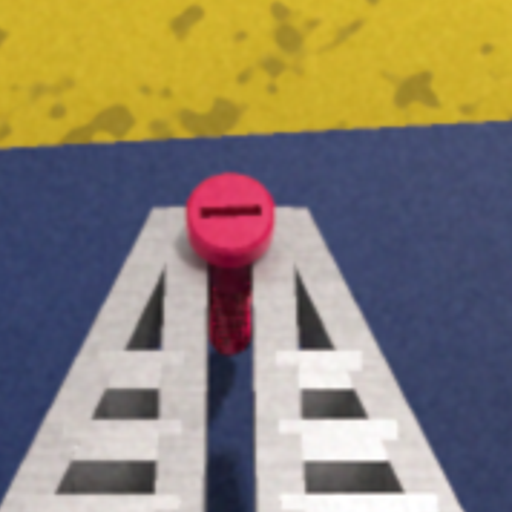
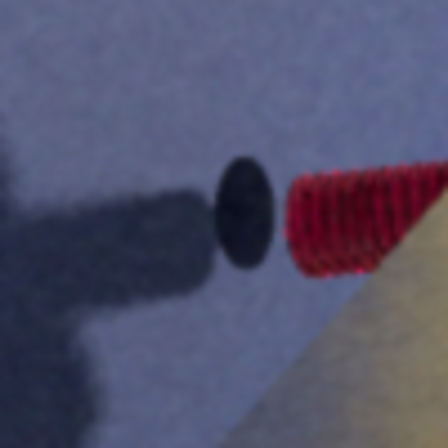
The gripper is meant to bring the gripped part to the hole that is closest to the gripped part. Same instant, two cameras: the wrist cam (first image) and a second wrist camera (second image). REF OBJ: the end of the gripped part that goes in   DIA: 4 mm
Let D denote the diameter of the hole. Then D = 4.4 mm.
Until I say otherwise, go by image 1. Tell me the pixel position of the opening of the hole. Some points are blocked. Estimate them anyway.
(230, 333)
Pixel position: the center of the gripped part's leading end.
(229, 336)
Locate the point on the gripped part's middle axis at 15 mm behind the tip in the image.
(229, 264)
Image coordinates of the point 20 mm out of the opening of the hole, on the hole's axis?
(230, 264)
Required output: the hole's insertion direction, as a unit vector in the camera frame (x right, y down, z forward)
[0.00, 0.53, 0.85]
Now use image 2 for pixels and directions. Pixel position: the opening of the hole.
(245, 213)
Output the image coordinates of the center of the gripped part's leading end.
(304, 227)
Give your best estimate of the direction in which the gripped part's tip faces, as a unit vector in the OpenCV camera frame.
[-0.95, 0.11, 0.30]
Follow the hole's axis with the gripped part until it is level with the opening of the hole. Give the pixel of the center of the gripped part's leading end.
(230, 229)
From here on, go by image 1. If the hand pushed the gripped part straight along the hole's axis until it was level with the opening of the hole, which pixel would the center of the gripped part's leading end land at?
(229, 346)
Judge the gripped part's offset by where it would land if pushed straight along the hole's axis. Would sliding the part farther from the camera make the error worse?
No
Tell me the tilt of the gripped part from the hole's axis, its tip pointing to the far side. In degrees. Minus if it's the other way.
-8
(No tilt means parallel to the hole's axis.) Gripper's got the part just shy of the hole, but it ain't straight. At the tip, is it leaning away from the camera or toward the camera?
Toward
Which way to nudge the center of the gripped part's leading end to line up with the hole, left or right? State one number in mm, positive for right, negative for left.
0
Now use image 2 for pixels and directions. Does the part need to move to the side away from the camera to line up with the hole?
Yes
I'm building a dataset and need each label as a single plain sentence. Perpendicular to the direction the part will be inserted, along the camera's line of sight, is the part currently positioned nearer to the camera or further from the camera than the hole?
It is positioned nearer to the camera.
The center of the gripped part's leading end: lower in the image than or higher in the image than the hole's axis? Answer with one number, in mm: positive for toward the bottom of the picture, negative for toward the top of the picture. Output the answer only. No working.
1
